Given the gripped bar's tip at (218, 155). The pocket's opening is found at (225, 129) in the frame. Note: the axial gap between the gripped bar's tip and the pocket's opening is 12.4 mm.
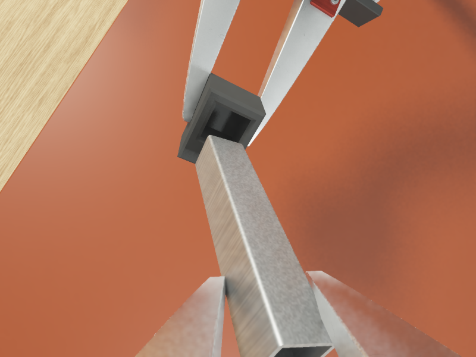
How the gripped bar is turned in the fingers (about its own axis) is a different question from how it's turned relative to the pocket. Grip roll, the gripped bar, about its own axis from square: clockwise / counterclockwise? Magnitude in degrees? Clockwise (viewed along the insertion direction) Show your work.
Across its tip, its midline runs from (201, 150) to (235, 159)
Square in the fingers, that would run from (200, 158) to (237, 152)
So it's rolled about 29° clockwise
=> Clockwise, 29°

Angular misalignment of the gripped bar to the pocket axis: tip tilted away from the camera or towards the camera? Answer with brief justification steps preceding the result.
If it were straight, the gripped bar would be seen about 29° from end-on
It's seen about 35° from end-on
Its tail end leans 35 - 29 = 6° away from the camera, so its tip points towards the camera
=> Towards

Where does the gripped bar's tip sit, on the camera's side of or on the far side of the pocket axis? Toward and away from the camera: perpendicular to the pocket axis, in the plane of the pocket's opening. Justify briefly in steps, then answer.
Tip at (218, 155), pocket at (225, 129)
Gap along the axis ≈ 12.4 mm
Pushed straight in, it lands at (218, 144)
Its miss has a component of 14.5 px away from the camera
Scale that way ≈ 1.66 px/mm
Offset = 14.5 / 1.66 = 8.7 mm
=> Far side

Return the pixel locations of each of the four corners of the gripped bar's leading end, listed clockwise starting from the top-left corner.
(208, 134), (243, 144), (228, 174), (194, 166)

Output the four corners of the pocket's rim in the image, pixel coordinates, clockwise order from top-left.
(216, 105), (251, 121), (233, 152), (200, 138)

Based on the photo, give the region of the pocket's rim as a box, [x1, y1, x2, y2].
[200, 105, 251, 152]

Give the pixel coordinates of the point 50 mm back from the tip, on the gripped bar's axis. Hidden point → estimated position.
(243, 224)

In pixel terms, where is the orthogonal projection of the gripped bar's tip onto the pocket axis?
(226, 140)
